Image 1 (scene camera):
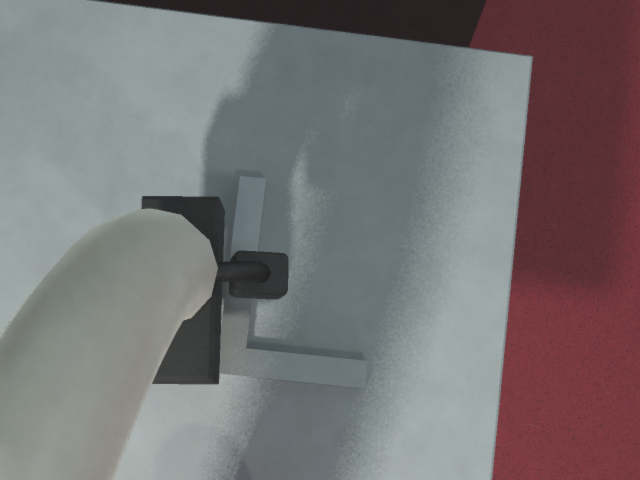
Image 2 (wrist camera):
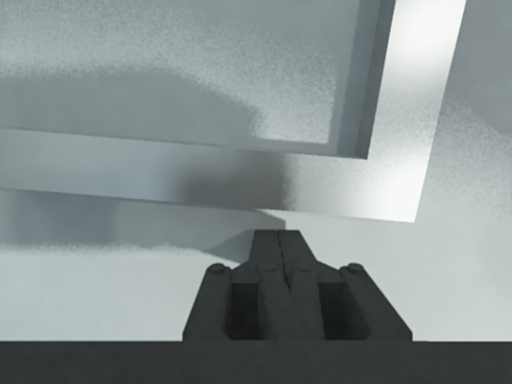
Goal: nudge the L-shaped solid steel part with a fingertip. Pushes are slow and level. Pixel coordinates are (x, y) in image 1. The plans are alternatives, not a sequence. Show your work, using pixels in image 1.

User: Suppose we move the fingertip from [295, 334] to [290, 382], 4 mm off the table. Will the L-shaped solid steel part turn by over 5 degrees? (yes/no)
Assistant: Center of mass: [265, 309]
Looking along the push, its line passes 27 mm left of the center of mass.
Pushing on the left turns it clockwise.
Answer: yes

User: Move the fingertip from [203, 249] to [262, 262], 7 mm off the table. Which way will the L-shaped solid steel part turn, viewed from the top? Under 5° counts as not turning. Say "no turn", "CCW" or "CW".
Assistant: Center of mass: [265, 309]
Looking along the push, its line passes 38 mm left of the center of mass.
Pushing on the left turns it clockwise.
Answer: CW
